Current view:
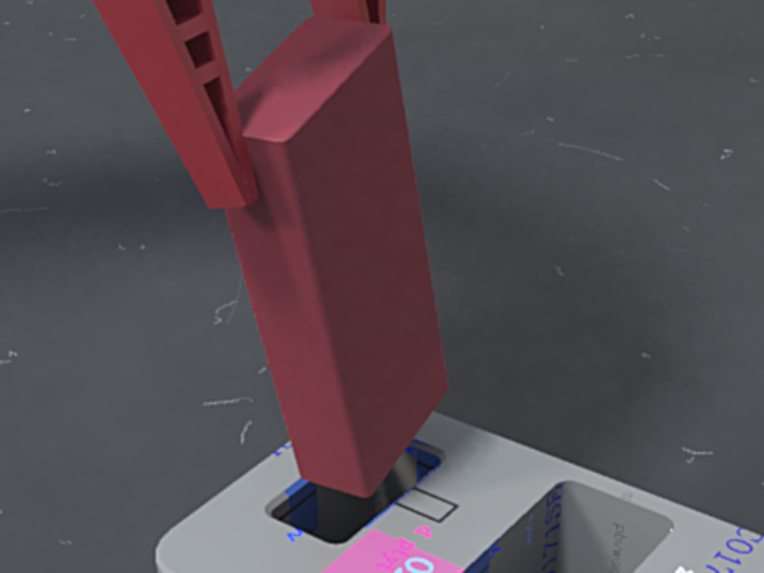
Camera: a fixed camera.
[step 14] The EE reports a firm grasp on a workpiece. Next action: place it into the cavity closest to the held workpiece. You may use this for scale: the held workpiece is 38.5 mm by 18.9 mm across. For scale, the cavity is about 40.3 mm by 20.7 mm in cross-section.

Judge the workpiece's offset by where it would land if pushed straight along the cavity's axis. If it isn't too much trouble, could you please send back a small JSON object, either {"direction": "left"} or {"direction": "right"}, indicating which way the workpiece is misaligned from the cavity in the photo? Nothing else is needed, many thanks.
{"direction": "right"}
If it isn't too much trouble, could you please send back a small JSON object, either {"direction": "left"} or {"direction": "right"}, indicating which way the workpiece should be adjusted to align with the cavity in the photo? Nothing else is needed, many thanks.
{"direction": "left"}
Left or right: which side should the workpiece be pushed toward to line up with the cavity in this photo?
left
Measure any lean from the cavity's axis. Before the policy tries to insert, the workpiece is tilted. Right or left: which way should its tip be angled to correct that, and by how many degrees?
Left, 8 degrees
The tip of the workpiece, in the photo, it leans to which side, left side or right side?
right
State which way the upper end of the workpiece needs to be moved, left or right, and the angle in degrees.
Right, 8 degrees
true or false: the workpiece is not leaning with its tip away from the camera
false
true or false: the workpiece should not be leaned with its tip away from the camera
true
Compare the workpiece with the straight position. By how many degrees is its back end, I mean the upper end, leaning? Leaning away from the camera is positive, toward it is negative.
-9°
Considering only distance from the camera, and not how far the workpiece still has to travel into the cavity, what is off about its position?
It is too far from the camera
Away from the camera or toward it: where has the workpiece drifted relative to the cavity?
Away from it
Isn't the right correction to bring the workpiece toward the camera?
Yes
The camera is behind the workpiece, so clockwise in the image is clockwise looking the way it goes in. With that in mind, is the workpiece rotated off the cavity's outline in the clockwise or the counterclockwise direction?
It's rotated off in the counterclockwise direction.
